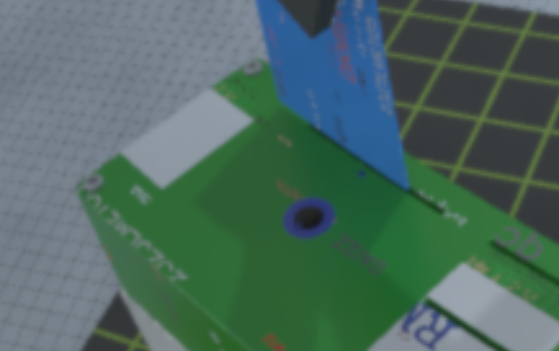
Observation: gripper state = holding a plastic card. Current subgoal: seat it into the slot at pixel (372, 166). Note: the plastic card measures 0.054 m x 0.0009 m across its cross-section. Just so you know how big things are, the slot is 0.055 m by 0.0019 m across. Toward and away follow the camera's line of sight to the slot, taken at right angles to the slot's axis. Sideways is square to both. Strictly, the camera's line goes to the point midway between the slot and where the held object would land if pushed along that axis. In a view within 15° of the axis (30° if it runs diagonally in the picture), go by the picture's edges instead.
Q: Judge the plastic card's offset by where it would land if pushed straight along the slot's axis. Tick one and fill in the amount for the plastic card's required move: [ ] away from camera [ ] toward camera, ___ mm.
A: Toward camera, 10.5 mm
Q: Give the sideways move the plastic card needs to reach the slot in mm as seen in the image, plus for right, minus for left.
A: +6.8 mm
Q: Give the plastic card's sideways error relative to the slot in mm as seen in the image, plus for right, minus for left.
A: -6.8 mm
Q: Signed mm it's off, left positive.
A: 6.8 mm
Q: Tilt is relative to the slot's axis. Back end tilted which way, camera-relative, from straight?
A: Toward the camera.
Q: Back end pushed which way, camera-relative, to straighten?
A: Away from the camera.
